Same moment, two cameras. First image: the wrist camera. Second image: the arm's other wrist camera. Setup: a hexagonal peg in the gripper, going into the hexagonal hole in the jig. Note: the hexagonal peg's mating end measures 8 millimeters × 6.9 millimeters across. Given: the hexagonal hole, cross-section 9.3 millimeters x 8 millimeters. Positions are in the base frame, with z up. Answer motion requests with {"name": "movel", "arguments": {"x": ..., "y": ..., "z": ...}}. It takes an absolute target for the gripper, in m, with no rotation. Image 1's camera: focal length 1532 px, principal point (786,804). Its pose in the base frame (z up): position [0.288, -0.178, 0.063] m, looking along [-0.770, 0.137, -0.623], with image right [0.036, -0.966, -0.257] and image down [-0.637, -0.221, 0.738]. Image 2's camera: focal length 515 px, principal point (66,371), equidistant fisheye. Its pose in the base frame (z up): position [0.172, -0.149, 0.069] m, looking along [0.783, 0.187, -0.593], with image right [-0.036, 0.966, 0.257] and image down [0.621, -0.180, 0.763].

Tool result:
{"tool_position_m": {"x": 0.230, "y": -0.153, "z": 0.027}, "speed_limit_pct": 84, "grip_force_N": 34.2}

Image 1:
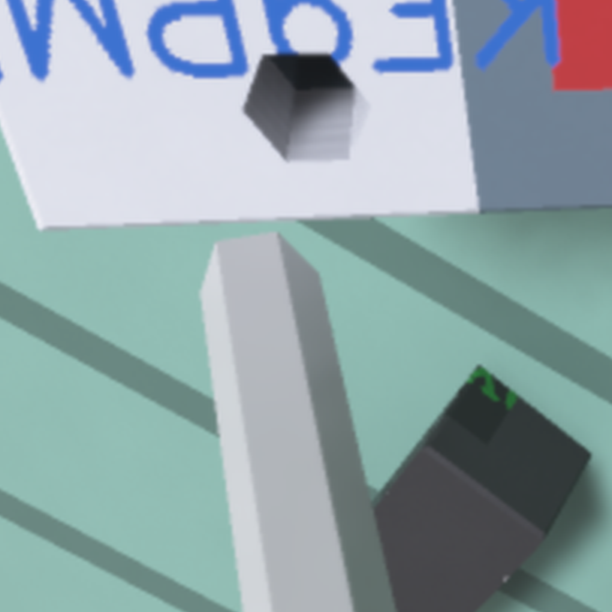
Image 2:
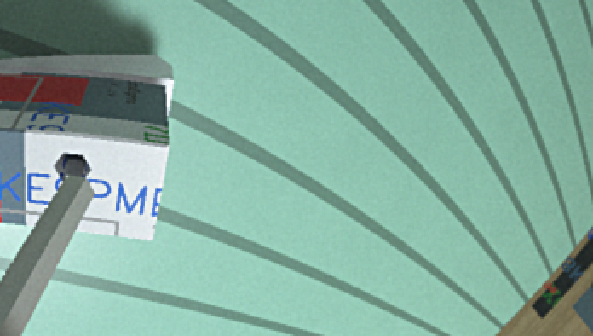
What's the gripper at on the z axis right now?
0.027 m
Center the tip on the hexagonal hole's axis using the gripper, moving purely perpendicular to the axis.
{"name": "movel", "arguments": {"x": 0.234, "y": -0.156, "z": 0.026}}
